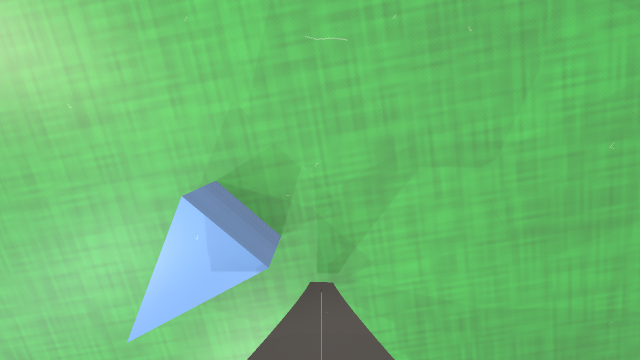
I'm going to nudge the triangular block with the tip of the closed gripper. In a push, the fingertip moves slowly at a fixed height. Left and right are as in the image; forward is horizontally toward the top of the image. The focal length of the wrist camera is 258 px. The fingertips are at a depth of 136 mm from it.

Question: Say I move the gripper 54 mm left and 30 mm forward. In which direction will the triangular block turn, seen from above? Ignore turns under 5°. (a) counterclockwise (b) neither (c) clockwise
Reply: a

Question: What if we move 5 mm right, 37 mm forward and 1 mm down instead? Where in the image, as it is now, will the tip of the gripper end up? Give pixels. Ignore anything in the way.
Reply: (331, 224)

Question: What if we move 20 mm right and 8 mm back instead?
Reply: (358, 305)
